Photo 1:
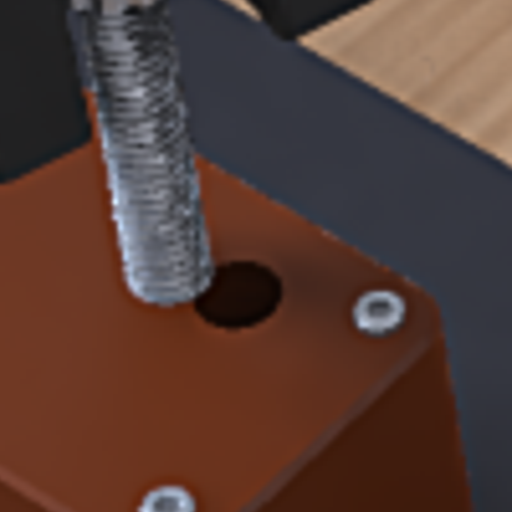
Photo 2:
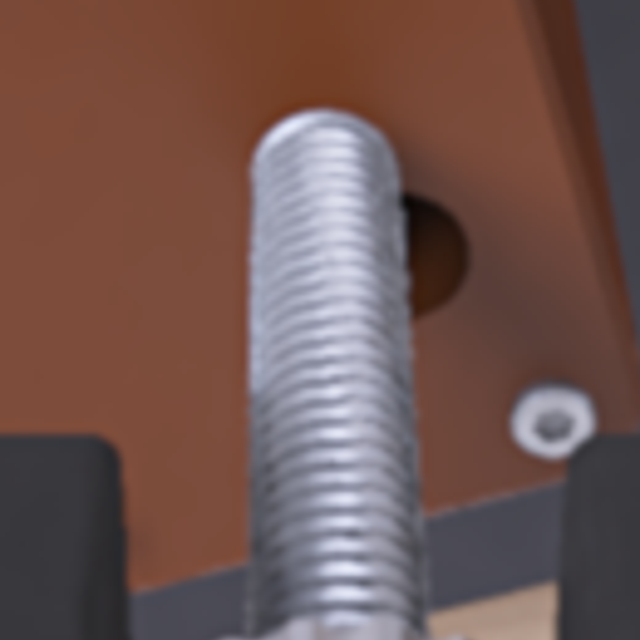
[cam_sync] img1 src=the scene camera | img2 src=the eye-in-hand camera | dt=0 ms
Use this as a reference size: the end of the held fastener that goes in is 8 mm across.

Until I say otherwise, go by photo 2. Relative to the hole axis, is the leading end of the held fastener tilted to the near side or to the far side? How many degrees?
near side, 2°
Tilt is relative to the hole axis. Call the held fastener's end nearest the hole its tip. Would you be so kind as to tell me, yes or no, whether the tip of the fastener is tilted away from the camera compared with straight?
No
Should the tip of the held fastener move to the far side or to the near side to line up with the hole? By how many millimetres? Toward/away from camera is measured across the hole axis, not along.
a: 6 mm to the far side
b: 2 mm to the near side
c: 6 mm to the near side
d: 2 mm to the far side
a
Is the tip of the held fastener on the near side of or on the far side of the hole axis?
near side
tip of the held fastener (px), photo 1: (170, 275)
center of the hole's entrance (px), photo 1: (237, 295)
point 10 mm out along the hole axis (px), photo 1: (223, 224)
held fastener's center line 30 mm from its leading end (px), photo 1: (133, 65)
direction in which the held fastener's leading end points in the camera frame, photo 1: [-0.05, 0.63, 0.77]
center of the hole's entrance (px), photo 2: (395, 258)
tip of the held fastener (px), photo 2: (325, 171)
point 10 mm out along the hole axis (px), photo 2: (400, 356)
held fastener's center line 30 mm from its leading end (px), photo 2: (335, 518)
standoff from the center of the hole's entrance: 0 mm
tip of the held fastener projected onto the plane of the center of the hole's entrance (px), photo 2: (325, 169)
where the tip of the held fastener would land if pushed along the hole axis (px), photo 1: (170, 277)
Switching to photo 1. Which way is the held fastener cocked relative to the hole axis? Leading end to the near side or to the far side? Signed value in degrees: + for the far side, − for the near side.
2
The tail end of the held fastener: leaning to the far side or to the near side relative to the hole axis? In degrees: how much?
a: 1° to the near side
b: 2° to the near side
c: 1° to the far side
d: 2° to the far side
b
